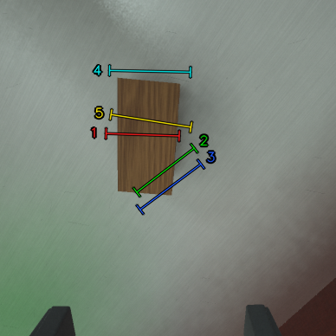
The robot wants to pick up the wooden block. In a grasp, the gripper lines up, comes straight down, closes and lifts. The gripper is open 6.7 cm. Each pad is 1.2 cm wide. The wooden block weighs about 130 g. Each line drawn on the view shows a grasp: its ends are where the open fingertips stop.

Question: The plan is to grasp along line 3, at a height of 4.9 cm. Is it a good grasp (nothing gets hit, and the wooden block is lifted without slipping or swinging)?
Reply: No.
